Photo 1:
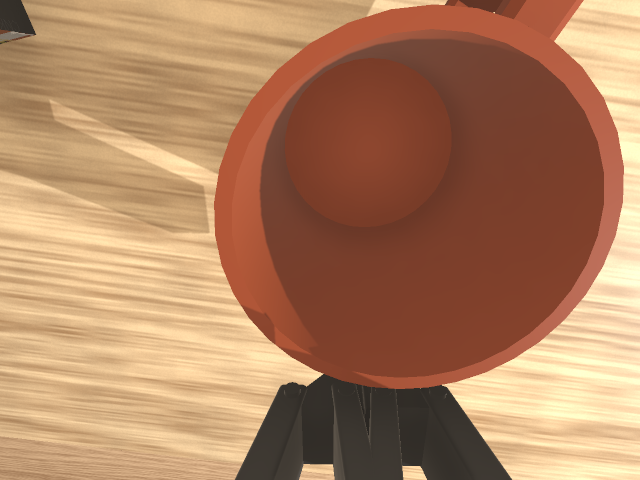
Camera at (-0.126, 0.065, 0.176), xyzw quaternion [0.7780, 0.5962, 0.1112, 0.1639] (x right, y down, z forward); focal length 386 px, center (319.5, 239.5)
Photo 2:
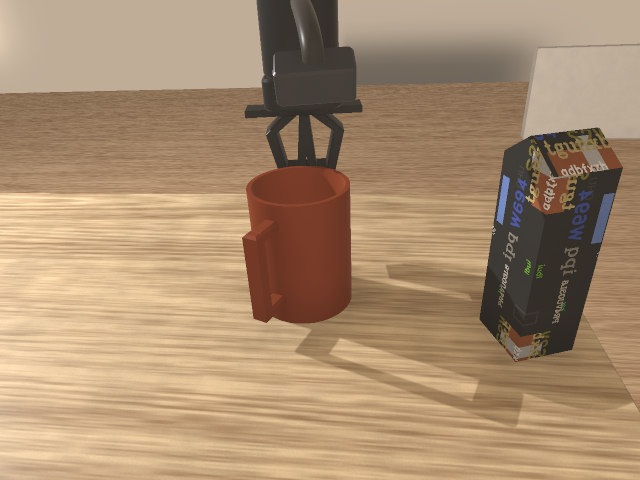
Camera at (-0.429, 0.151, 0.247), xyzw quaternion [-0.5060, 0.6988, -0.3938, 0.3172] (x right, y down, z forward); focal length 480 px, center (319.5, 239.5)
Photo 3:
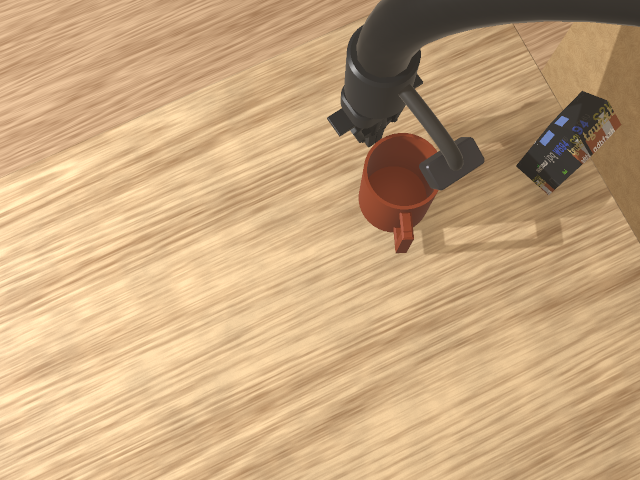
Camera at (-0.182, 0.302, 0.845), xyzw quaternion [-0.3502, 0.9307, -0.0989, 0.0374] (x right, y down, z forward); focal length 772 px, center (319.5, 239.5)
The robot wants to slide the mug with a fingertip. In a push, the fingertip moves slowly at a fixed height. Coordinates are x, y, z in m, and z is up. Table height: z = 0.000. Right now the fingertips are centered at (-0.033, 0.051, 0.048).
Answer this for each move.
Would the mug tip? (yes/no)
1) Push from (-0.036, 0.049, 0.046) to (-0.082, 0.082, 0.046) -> no
